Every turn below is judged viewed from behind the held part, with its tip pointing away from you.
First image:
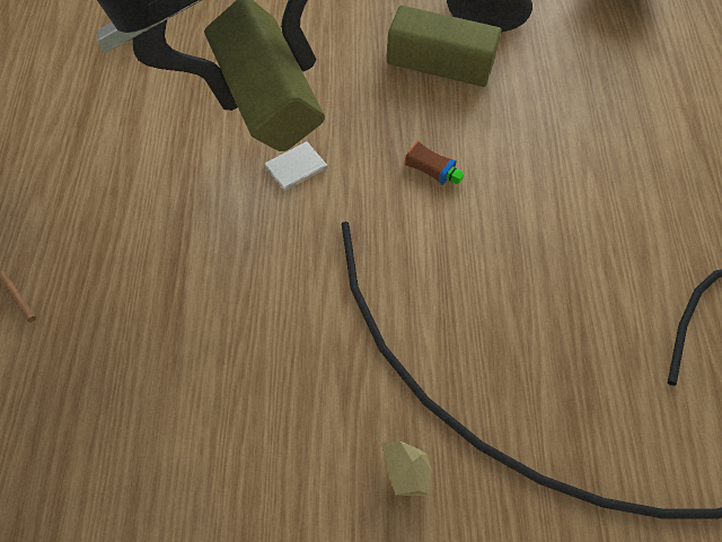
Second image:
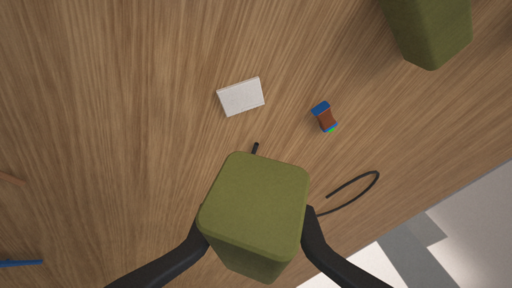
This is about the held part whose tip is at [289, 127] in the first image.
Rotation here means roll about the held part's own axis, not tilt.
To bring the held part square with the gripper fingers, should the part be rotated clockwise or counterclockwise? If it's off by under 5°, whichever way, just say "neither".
counterclockwise
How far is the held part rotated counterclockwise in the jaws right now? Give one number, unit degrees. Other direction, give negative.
-17
